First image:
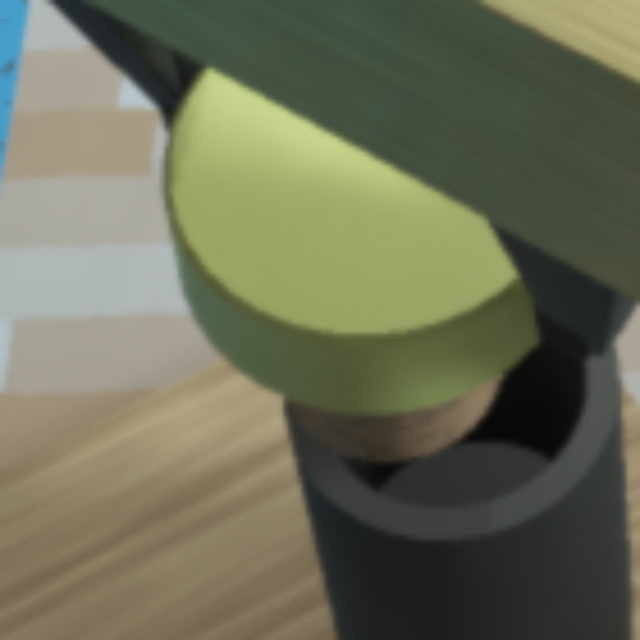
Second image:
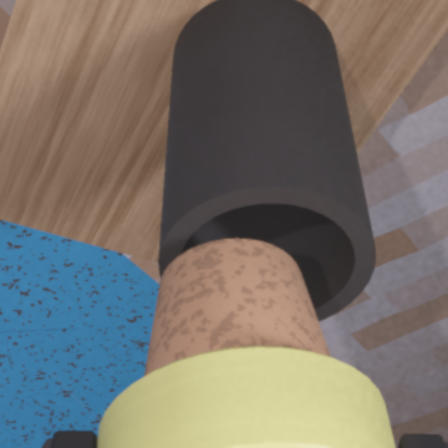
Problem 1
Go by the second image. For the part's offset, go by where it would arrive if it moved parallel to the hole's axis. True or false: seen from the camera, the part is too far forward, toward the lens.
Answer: False
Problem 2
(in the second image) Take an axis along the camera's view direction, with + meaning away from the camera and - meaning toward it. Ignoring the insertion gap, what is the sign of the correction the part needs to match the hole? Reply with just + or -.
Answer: -
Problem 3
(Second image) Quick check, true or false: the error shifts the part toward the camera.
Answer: False
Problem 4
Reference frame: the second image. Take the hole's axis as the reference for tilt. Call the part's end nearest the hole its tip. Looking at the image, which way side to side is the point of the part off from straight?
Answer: Left
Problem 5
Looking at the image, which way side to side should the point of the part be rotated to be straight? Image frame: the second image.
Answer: Right
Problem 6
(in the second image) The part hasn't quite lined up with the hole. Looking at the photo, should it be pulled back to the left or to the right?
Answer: It should be pulled back to the right.
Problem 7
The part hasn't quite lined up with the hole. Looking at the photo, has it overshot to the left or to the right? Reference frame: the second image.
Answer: It has overshot to the left.
